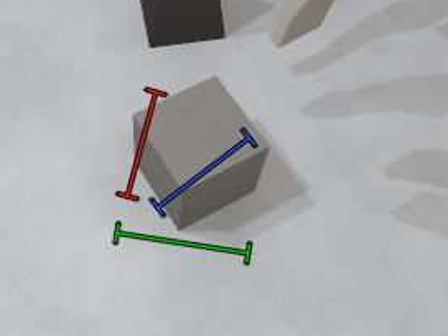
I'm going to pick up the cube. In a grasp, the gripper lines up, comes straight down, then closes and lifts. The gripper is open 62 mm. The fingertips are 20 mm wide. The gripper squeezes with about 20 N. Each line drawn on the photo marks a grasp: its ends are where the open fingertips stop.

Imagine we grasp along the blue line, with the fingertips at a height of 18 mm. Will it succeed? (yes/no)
yes
